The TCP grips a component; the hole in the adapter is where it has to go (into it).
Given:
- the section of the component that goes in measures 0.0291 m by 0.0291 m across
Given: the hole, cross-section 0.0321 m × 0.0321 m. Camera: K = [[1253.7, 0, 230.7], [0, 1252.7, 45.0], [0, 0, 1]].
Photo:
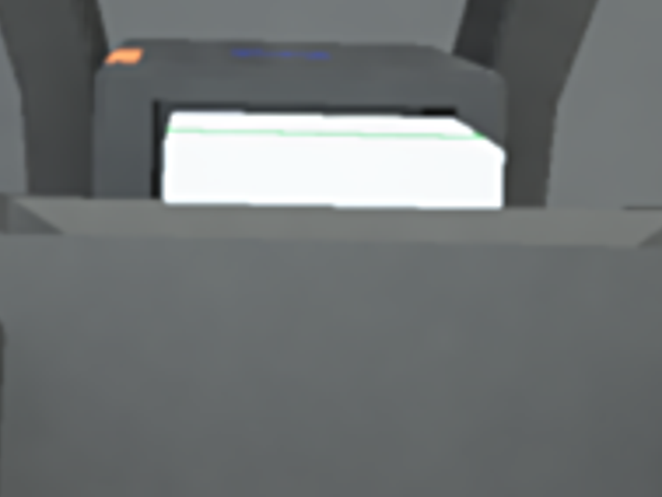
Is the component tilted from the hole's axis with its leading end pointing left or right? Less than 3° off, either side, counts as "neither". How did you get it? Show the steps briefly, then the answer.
Leading end at (308, 250)
30 mm back along its center line: (337, 335)
If it were straight, that would be at (338, 337)
The difference has a component of 1.3 px left
At about 12.16 px/mm, that's 1.3 / 12.16 = 0.1 mm
Its back end leans asin(0.1 / 30) = 0° that way
Answer: neither

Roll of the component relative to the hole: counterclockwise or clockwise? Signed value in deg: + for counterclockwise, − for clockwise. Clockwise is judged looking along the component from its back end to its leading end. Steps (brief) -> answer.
Across its leading end, its midline runs from (177, 248) to (438, 253)
Matched to the hole, that would run from (177, 248) to (438, 253)
So it's rolled about 0°
Answer: 0

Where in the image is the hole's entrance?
(301, 253)

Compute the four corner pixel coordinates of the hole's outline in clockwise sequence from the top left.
(152, 100), (457, 106), (446, 403), (146, 398)

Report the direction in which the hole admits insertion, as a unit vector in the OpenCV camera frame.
[-0.02, -0.07, 1.00]

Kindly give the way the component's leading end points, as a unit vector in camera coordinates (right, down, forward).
[-0.02, -0.07, 1.00]

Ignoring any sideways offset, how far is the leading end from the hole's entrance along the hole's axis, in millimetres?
Hard to tell when looking along the axis: roughly 0 to 5 mm. A side view would settle it.

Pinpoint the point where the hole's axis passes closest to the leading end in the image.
(301, 254)

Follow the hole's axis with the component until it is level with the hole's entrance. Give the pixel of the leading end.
(307, 250)

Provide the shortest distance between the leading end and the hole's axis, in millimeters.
0.8 mm
